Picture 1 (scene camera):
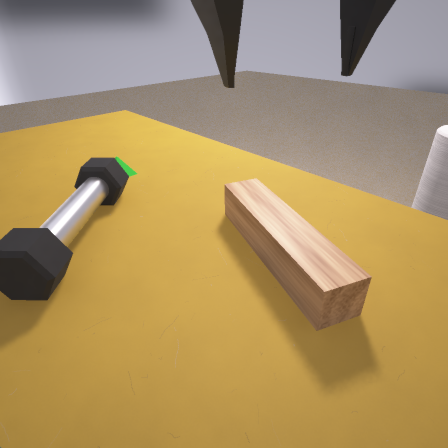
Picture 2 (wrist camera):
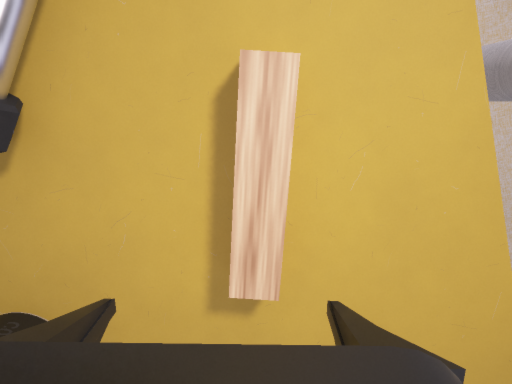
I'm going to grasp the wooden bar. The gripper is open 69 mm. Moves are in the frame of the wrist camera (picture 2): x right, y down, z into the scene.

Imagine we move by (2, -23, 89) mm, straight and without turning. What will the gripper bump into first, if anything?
Nothing

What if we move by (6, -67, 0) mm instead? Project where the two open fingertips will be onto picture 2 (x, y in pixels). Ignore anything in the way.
(133, 99) and (345, 99)

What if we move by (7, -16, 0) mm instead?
(137, 255) and (348, 256)
